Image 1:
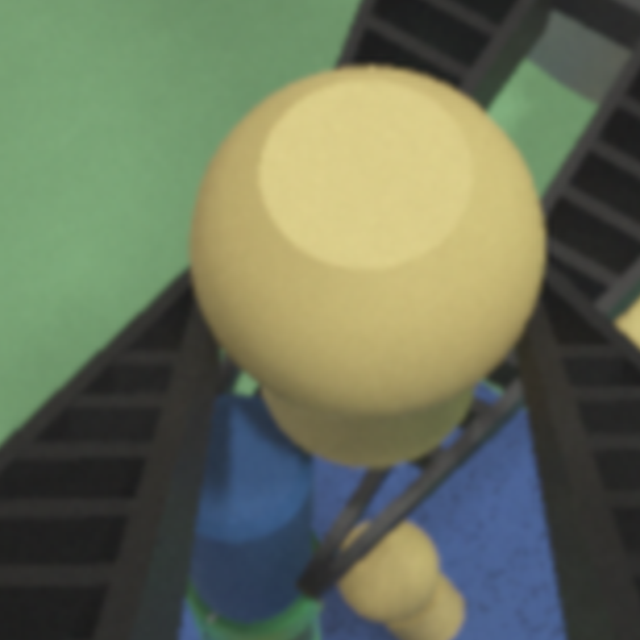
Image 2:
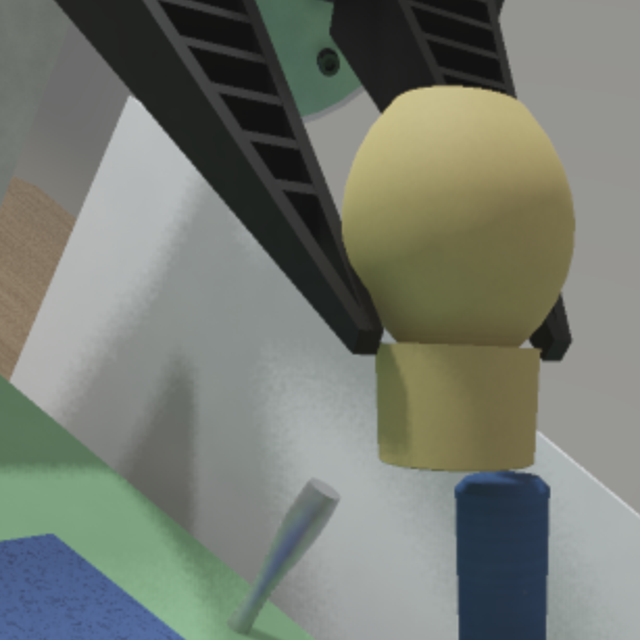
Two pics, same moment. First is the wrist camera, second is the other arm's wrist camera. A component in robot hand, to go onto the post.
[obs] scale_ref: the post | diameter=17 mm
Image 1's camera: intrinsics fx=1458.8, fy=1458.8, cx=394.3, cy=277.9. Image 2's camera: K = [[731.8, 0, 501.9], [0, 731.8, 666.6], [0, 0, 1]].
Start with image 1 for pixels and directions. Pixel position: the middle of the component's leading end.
(368, 362)

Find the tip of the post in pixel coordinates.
(236, 461)

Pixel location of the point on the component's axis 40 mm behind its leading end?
(366, 197)

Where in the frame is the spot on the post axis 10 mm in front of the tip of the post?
(232, 433)

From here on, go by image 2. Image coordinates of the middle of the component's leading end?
(457, 460)

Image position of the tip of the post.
(502, 477)

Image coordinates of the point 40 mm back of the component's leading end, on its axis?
(460, 151)

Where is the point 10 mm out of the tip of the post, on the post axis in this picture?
(502, 418)

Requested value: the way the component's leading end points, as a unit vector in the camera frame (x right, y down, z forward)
[-0.04, 0.92, 0.39]

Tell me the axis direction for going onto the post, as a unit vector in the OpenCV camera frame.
[0.00, 0.91, 0.42]

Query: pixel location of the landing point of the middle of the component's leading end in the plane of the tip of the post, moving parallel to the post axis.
(457, 496)

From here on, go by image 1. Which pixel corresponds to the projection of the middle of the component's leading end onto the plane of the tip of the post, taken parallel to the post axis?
(367, 379)

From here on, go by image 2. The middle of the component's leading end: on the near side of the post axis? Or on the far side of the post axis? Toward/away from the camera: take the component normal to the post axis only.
Near side

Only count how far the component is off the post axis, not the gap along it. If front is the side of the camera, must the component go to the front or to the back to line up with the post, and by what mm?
To the back, 15.6 mm.

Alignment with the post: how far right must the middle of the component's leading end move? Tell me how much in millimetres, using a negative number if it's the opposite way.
7.5

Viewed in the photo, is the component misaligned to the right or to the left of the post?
Left

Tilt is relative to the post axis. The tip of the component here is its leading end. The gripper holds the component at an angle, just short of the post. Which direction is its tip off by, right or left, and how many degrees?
Left, 2.1 degrees

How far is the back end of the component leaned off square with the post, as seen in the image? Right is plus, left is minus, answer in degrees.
2.1°
